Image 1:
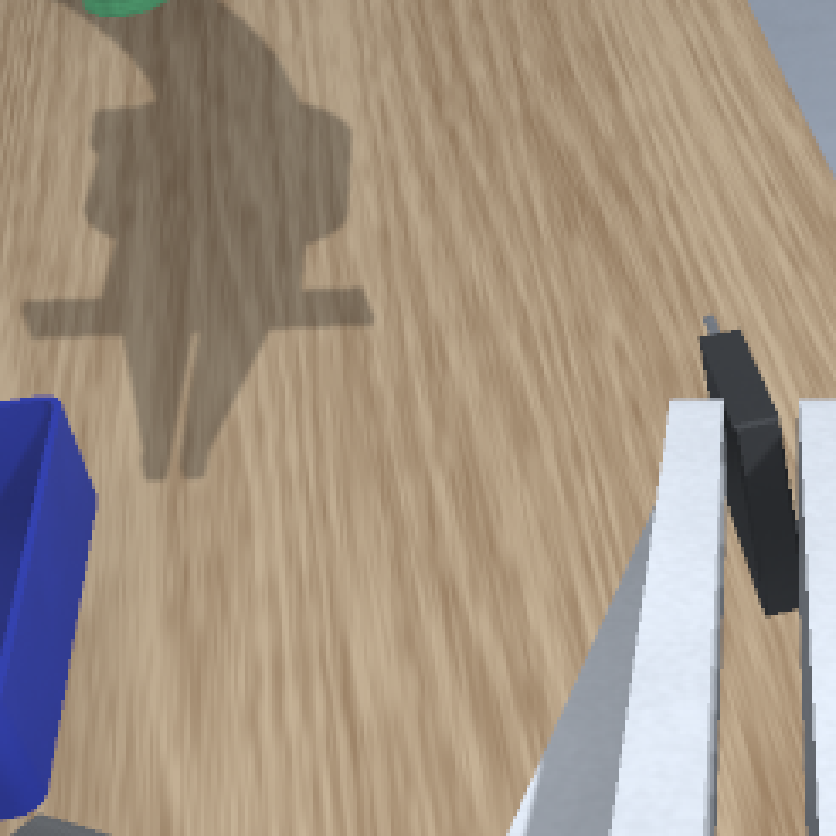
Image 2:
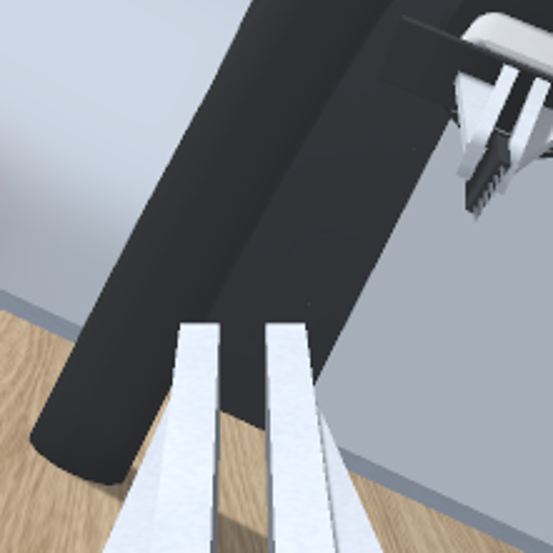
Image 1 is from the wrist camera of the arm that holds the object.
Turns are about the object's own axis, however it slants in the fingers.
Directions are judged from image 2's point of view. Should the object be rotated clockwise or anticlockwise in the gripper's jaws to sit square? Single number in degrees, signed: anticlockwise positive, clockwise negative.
+9
